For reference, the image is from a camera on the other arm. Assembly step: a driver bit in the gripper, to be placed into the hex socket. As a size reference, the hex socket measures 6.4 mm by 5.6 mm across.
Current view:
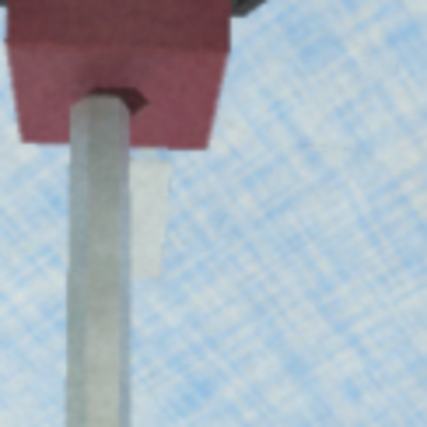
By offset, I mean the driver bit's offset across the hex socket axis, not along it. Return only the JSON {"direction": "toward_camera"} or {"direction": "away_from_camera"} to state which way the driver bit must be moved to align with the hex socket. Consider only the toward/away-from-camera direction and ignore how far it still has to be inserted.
{"direction": "away_from_camera"}
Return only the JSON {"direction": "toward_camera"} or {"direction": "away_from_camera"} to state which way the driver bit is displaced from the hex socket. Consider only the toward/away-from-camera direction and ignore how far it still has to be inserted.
{"direction": "toward_camera"}
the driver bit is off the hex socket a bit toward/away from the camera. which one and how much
toward, 2.3 mm
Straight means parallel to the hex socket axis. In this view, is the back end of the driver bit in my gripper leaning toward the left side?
No
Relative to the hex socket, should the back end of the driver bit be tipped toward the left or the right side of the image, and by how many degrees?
Toward the left side, 1.6 degrees
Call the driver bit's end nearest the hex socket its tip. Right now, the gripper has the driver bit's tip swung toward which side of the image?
Left
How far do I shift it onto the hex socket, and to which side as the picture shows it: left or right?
1.4 mm to the right
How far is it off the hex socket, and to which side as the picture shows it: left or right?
1.4 mm to the left
